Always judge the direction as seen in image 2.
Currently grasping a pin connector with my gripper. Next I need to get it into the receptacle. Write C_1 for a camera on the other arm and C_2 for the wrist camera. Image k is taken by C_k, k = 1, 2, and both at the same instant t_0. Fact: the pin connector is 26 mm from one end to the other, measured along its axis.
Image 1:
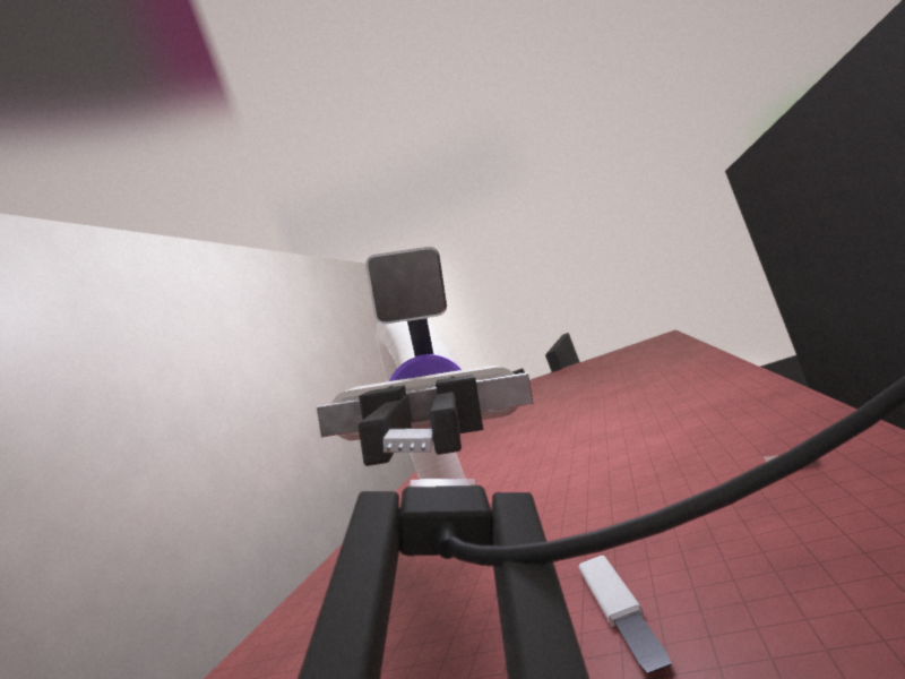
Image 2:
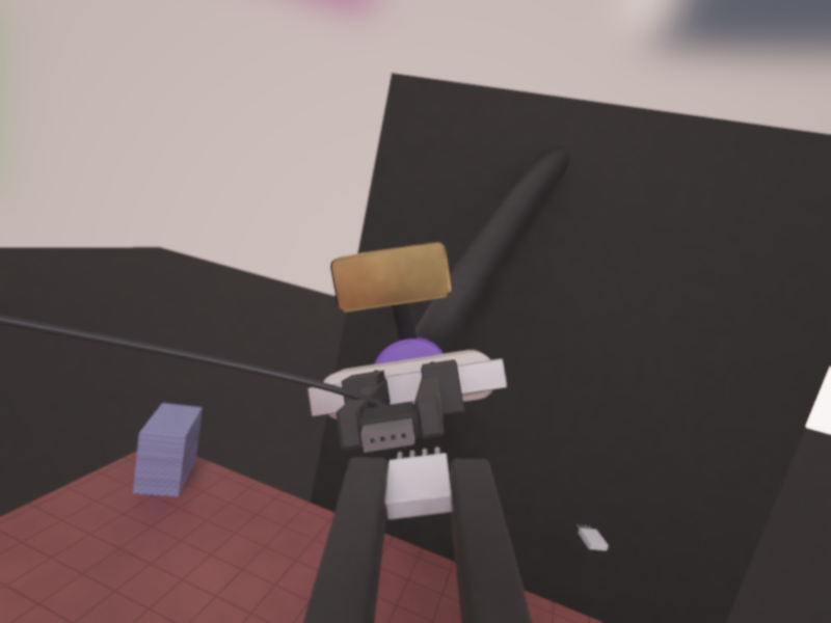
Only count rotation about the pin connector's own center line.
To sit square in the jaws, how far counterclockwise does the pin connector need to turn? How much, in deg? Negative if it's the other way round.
-8
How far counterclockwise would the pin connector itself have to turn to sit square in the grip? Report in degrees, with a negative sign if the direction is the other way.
-8
